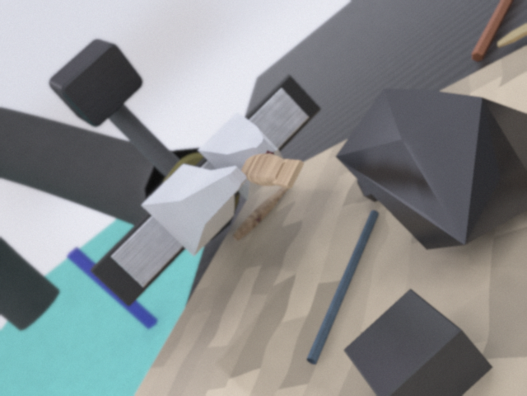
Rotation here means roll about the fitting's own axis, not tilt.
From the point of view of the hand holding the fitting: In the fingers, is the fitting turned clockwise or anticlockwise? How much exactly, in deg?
19 degrees clockwise
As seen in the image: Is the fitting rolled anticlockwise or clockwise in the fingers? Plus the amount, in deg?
19 degrees anticlockwise
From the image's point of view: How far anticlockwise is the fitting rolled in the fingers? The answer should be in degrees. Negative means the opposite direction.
19
